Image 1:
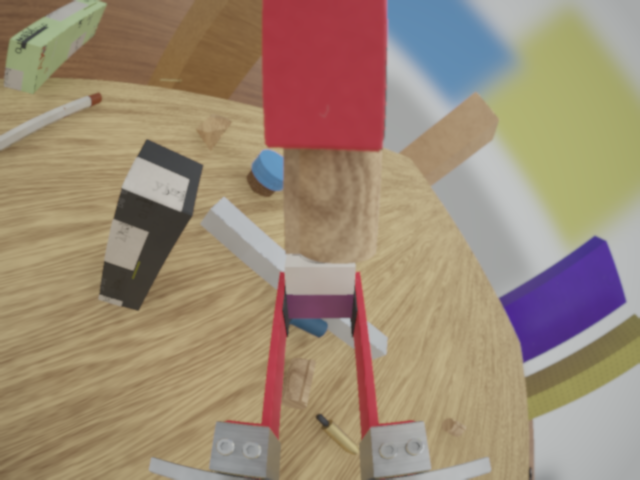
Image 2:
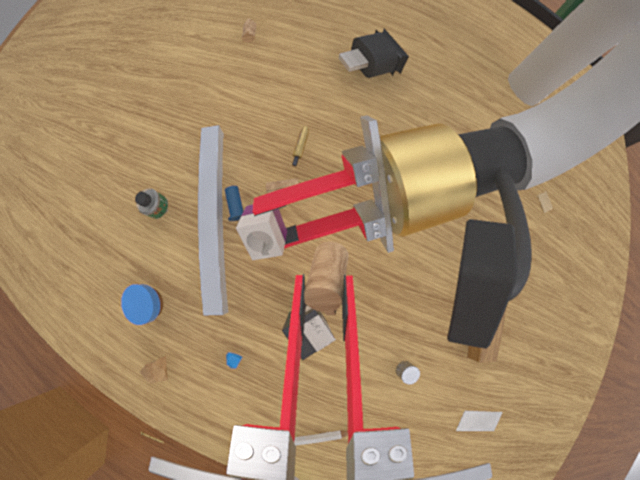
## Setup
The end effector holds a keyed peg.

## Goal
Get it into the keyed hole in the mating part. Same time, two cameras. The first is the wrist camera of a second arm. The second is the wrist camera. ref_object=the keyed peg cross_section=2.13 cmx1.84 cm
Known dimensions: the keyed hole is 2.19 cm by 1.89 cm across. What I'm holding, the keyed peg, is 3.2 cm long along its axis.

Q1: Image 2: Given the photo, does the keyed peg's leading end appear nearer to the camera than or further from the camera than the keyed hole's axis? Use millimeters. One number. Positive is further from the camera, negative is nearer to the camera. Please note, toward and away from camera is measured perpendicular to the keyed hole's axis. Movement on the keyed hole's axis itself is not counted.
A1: -24

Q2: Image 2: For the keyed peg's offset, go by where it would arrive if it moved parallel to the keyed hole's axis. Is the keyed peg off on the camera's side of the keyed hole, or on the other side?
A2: the camera's side

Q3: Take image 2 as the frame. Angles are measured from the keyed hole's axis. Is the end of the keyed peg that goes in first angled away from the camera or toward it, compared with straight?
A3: toward

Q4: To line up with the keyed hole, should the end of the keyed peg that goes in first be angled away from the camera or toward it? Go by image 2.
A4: away

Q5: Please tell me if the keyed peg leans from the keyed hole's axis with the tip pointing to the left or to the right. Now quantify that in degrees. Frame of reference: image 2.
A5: 8 degrees right

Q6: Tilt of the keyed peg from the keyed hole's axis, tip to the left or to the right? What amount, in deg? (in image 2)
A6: 8 degrees right

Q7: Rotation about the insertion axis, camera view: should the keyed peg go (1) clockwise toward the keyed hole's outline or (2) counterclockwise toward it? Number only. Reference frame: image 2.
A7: 1

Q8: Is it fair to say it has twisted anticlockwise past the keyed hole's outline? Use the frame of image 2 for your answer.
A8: Yes

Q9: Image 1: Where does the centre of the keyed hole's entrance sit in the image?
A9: (319, 252)

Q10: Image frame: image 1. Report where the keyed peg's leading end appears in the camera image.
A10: (336, 248)

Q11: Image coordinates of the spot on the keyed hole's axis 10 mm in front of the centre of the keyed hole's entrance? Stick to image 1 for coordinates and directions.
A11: (319, 232)

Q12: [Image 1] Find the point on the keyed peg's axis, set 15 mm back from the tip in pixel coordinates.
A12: (338, 184)

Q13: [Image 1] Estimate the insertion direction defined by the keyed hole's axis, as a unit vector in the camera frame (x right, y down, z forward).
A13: [0.00, 0.89, 0.45]

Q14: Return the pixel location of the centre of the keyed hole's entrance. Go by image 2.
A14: (259, 242)

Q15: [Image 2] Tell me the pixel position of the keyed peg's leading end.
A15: (331, 254)

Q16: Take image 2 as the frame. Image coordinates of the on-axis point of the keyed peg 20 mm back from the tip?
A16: (326, 281)

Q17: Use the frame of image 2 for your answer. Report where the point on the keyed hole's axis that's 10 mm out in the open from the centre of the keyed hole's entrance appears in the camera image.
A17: (256, 251)

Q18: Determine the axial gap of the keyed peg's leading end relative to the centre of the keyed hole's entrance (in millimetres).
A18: 30

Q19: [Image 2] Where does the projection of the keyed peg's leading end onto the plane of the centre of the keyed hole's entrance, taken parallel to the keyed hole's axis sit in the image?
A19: (331, 223)

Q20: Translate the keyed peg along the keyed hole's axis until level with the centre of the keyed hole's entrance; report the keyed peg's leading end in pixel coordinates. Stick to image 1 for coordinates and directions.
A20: (333, 337)
